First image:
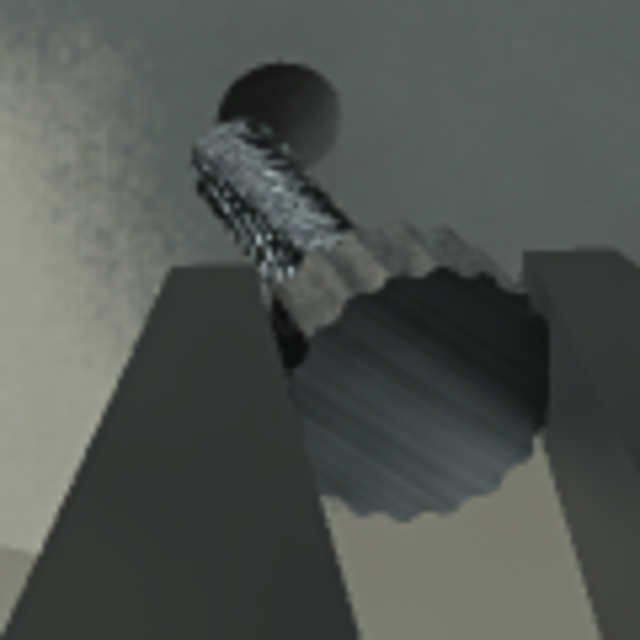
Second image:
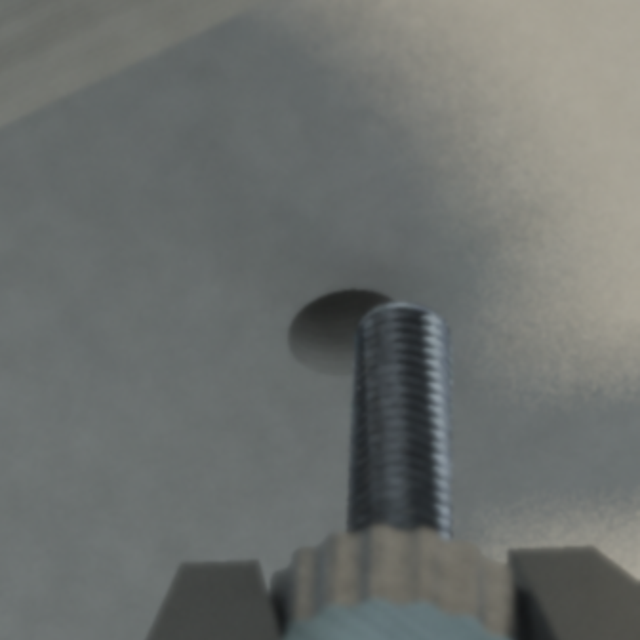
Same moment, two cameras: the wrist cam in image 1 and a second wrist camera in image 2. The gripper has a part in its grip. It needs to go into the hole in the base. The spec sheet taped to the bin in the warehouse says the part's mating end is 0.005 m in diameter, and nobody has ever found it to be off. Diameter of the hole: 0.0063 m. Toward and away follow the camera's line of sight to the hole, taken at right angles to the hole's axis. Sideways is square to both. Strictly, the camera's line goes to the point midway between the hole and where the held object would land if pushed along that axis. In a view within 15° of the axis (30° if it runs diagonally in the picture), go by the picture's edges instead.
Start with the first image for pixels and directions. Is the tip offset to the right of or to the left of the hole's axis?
Left
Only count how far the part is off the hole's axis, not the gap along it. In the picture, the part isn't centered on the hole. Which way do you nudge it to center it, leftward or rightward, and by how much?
Rightward, 2.8 mm
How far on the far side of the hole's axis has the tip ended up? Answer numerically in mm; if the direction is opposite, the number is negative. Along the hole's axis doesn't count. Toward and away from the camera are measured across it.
0.6
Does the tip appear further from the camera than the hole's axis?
Yes
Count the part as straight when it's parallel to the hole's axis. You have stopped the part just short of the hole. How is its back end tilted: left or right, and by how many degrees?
Right, 11°
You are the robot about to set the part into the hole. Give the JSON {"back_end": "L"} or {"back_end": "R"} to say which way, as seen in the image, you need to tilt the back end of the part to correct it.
{"back_end": "L"}
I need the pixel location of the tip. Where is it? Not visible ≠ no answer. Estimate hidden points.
x=235, y=161
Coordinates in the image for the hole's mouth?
x=279, y=119
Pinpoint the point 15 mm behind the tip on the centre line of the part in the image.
x=346, y=300
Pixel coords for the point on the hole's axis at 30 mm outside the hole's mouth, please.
x=396, y=431
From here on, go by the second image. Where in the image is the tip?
x=402, y=333
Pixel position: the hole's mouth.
x=347, y=332
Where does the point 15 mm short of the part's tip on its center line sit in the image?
x=398, y=546
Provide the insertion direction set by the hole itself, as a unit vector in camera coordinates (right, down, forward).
[0.04, -0.64, 0.77]
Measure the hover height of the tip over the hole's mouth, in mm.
1.8
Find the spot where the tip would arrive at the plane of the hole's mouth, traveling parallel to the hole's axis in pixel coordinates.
x=396, y=311
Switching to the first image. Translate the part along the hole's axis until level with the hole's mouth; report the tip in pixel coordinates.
x=230, y=146
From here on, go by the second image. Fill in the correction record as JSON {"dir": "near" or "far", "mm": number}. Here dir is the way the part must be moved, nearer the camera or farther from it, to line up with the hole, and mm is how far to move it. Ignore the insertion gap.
{"dir": "far", "mm": 0.7}
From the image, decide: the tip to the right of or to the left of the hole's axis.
Right
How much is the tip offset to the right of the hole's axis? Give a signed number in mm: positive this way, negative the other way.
2.7
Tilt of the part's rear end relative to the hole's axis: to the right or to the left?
Left
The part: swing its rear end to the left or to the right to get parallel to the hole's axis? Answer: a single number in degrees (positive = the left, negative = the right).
-11
